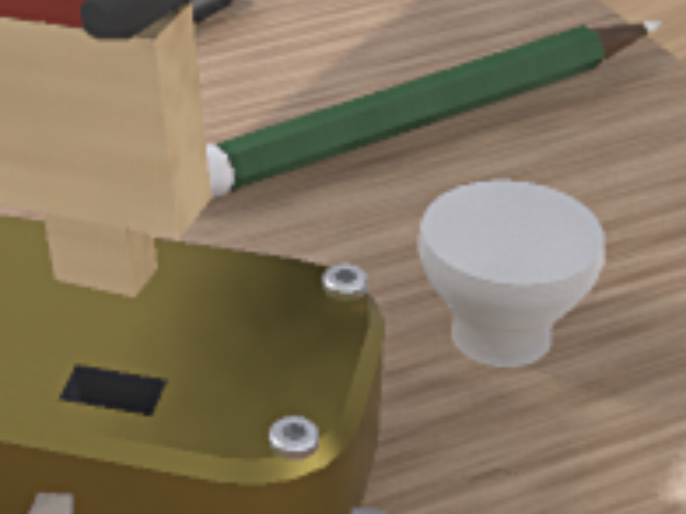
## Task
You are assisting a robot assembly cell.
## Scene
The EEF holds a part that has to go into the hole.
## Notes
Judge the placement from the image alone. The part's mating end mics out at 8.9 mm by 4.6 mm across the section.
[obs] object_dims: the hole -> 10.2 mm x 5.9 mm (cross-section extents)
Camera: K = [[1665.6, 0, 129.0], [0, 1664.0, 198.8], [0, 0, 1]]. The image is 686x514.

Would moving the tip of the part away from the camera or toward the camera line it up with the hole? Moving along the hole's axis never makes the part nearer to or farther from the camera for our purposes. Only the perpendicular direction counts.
Away
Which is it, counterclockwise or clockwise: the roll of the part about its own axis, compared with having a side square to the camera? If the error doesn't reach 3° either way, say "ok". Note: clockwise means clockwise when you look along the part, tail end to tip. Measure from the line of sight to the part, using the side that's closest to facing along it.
Clockwise
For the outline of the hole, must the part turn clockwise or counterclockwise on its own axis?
Counterclockwise
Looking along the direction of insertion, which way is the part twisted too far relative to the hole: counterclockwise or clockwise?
clockwise
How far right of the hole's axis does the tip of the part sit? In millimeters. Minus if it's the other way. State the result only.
0.1
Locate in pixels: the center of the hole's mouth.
(113, 389)
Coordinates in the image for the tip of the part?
(106, 275)
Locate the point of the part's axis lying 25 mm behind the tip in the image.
(71, 50)
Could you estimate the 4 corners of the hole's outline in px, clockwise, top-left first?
(75, 363), (168, 379), (152, 416), (57, 399)
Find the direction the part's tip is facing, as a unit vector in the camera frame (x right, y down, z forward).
[0.12, 0.83, 0.55]
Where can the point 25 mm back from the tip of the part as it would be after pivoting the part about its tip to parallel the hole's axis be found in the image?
(91, 52)
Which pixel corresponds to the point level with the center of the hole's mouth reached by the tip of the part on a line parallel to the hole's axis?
(114, 402)
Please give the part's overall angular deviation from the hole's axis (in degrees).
4°
